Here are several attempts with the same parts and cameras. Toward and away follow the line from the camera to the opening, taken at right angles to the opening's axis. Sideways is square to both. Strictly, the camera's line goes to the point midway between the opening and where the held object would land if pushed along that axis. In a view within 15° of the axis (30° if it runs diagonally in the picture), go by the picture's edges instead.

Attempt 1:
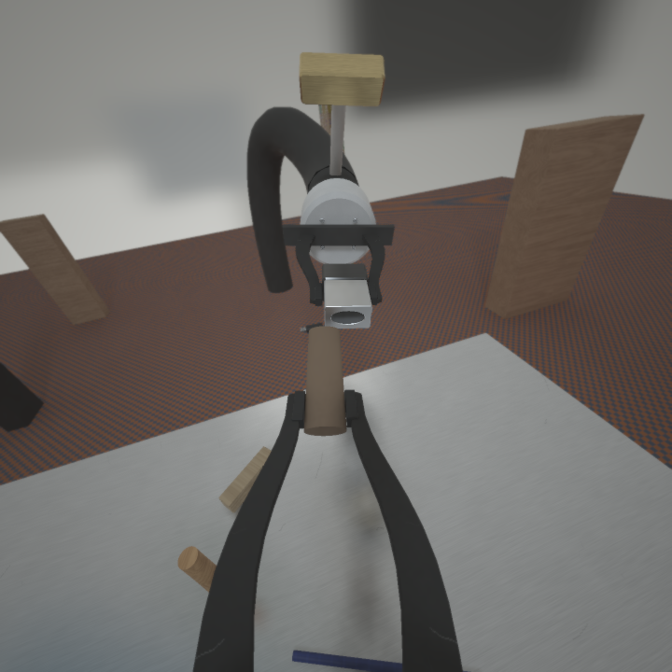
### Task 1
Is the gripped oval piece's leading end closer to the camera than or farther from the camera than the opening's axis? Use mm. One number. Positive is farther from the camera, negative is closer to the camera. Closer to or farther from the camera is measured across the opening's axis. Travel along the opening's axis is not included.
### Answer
5.4
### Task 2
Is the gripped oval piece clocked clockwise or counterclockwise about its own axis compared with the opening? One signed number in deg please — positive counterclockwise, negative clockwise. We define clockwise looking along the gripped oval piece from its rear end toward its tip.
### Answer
0
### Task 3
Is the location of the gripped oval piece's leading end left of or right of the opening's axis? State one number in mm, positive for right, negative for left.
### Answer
-17.4
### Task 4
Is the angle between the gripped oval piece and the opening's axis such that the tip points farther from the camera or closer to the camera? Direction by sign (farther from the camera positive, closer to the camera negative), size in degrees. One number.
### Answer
1
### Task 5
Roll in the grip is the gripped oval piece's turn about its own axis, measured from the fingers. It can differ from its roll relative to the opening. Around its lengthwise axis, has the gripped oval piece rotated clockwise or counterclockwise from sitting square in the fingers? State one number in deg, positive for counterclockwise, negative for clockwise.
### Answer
0
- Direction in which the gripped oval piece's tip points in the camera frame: [-0.04, -0.68, 0.74]
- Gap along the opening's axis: 6.7 mm

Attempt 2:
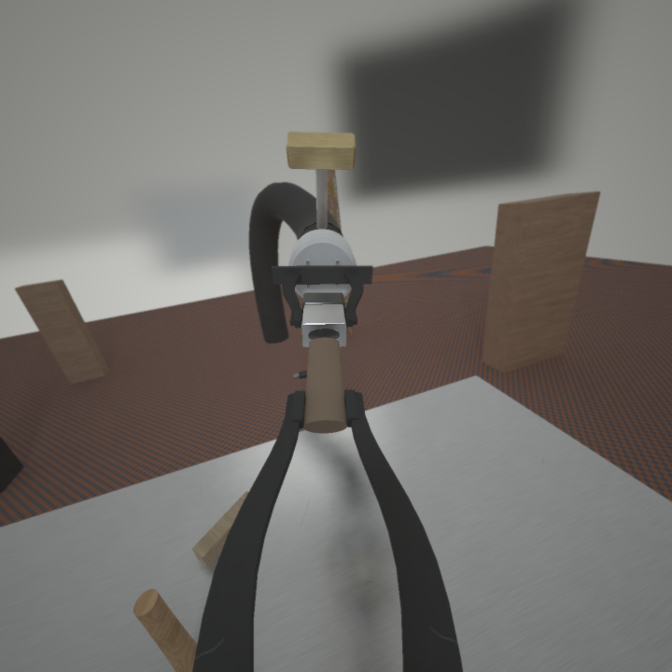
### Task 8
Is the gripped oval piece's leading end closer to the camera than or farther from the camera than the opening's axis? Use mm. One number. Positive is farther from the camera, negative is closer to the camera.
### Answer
0.0
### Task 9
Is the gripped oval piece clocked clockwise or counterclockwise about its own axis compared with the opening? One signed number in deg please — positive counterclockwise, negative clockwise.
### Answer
0
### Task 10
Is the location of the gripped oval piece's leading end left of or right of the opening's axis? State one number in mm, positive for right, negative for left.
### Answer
0.0
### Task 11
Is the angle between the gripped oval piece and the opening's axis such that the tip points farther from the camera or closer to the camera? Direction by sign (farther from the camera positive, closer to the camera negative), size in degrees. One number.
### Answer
0
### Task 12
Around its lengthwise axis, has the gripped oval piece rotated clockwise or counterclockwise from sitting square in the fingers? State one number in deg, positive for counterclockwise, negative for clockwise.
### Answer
0
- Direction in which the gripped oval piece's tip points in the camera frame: [-0.04, -0.52, 0.85]
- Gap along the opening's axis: 10.6 mm

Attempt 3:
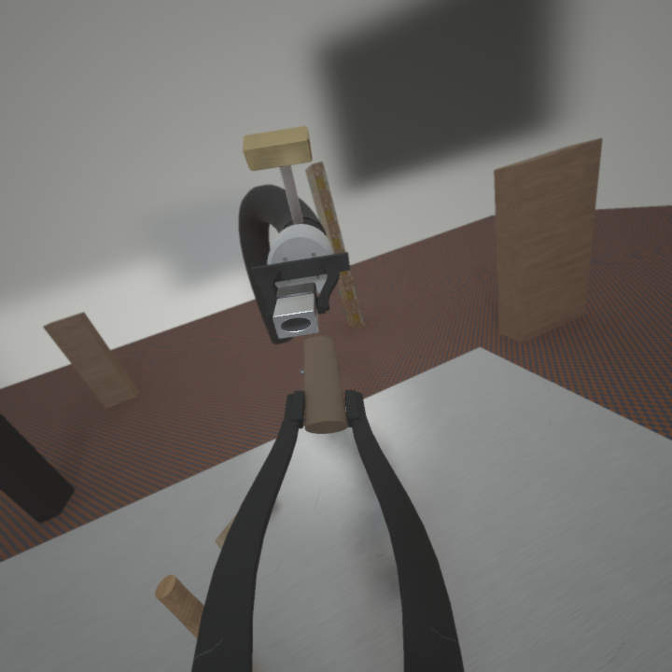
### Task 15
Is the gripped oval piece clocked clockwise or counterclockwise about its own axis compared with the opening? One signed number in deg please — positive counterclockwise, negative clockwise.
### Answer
-9
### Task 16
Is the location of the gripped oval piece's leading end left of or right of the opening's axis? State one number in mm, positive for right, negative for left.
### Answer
17.8
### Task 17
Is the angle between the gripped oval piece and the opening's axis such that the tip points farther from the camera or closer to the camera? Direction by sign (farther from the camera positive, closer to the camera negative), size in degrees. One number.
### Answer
-1
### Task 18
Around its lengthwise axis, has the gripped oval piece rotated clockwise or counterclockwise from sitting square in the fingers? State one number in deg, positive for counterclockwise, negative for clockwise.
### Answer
0
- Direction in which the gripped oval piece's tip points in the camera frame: [-0.10, -0.54, 0.83]
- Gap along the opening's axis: 25.2 mm

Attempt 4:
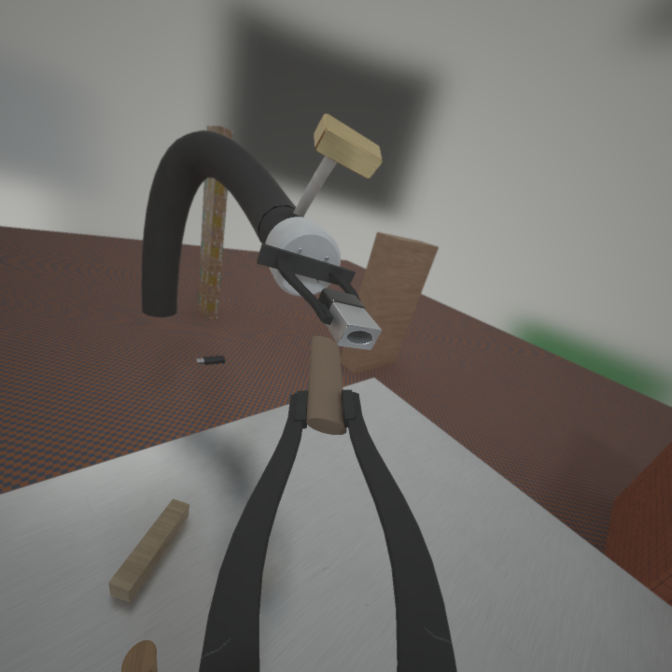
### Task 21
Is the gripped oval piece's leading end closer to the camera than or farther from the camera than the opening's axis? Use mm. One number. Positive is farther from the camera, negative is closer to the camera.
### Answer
-19.4
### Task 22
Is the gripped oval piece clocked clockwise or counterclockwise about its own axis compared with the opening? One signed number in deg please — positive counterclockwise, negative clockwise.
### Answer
-2
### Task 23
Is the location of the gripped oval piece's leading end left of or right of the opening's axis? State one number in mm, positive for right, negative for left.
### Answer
-24.8
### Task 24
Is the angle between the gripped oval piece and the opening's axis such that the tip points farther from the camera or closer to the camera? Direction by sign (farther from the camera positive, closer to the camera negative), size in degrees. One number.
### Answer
15
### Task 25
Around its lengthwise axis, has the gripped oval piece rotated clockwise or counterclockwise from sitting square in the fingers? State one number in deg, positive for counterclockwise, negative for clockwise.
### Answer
-25
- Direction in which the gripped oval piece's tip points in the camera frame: [-0.04, -0.52, 0.85]
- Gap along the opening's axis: 3.9 mm

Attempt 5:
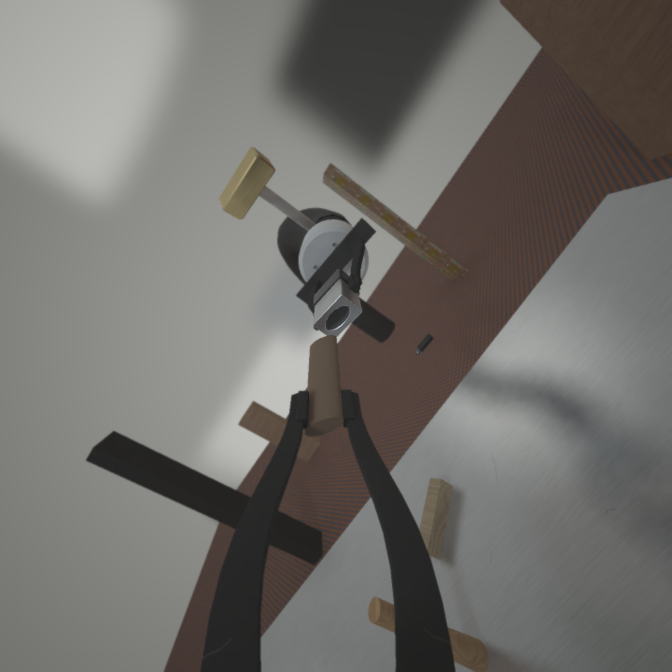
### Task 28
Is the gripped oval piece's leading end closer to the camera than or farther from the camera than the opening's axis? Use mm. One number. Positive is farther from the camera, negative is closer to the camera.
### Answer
14.4
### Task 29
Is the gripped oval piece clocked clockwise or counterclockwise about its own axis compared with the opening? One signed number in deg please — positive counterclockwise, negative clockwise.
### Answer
-20
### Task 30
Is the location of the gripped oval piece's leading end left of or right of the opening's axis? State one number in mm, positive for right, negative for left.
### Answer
-10.9
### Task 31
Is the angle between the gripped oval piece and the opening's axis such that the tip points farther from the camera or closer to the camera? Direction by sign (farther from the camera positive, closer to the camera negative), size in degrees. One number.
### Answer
-1
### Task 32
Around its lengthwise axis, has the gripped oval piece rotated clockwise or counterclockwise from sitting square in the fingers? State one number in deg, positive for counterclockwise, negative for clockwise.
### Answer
29
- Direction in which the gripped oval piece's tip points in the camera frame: [-0.04, -0.52, 0.85]
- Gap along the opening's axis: 11.2 mm

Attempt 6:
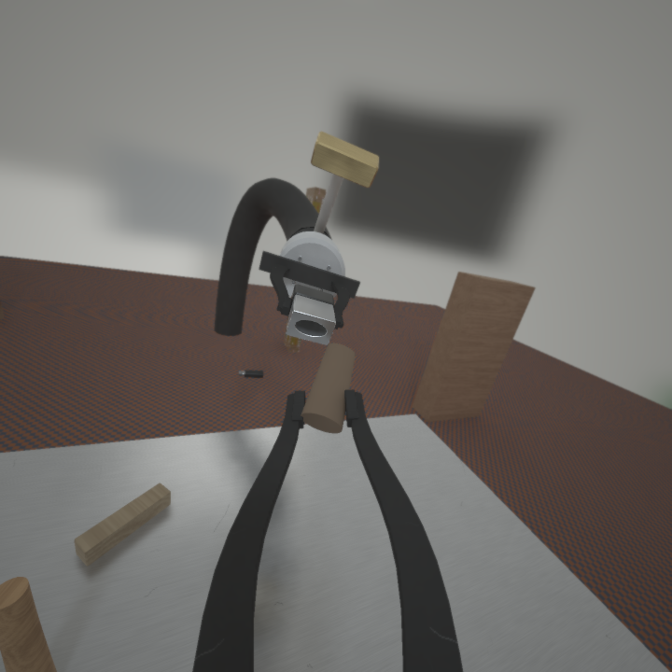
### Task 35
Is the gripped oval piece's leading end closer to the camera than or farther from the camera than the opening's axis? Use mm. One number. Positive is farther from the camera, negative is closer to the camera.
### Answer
15.3
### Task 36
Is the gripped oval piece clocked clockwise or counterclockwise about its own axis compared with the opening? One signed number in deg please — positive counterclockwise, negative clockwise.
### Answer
0
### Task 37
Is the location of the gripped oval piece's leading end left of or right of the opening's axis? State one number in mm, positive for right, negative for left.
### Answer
21.1
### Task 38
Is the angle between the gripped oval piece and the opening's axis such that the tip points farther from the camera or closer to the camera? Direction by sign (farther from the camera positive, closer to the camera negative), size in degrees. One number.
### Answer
4
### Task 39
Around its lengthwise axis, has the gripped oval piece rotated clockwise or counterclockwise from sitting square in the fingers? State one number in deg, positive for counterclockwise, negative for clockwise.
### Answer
-19
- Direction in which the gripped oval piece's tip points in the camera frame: [0.15, -0.42, 0.89]
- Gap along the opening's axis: 10.4 mm

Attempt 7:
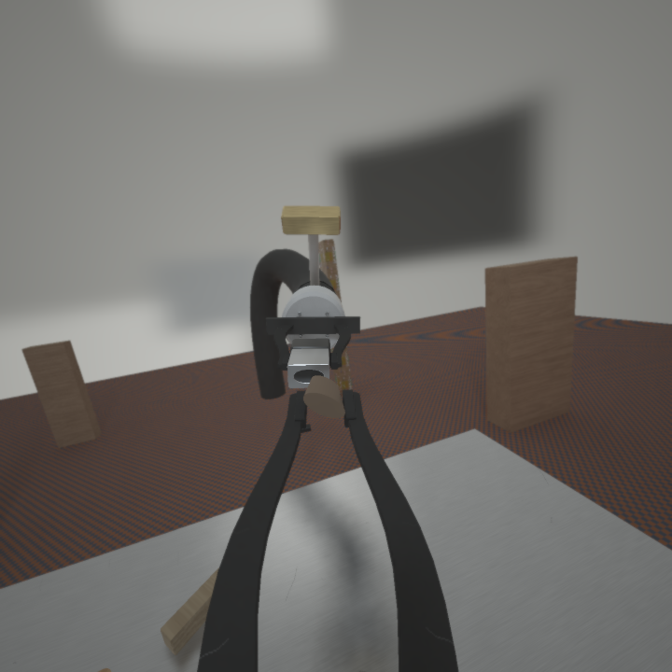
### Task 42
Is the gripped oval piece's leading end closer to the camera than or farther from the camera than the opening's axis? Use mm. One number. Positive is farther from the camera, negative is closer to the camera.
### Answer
-0.8
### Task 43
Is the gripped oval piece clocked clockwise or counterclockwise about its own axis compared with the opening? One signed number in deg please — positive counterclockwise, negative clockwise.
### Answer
-25
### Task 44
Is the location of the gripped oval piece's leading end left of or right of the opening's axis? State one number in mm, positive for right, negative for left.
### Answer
12.8
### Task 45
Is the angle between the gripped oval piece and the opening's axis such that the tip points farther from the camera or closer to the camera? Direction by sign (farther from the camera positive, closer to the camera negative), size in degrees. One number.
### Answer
21
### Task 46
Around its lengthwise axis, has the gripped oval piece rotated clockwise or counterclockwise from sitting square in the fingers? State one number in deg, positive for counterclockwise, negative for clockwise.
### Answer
-25
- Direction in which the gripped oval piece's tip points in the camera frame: [-0.03, 0.03, 1.00]
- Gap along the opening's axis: 12.4 mm

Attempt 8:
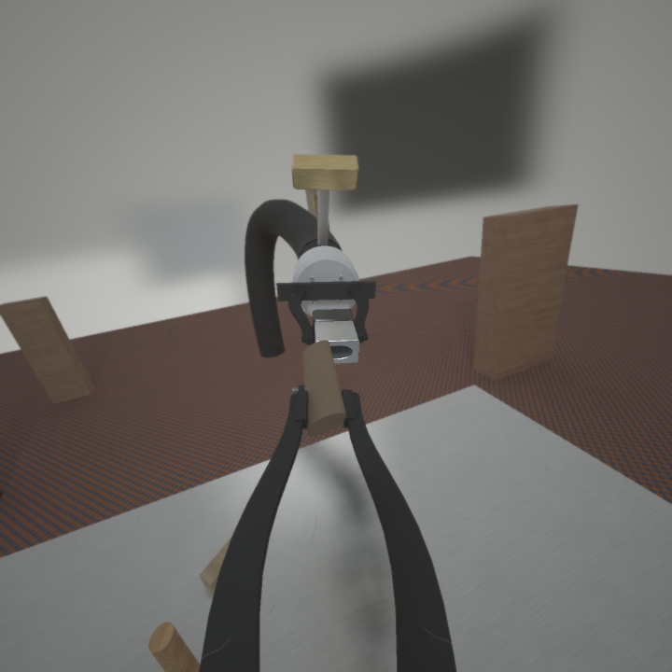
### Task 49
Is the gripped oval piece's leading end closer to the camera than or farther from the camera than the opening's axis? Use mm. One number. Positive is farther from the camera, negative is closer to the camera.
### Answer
-8.9
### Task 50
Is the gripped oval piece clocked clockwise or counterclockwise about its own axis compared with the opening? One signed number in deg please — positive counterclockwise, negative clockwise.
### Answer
29
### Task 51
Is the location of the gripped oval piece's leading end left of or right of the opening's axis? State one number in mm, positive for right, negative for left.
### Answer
-15.7
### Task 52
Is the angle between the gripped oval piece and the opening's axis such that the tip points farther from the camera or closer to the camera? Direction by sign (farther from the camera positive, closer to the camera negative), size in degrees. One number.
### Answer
2
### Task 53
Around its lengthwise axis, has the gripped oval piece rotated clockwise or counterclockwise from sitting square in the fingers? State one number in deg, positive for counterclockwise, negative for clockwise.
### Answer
29
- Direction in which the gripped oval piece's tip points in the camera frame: [-0.13, -0.45, 0.88]
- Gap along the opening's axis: 5.6 mm
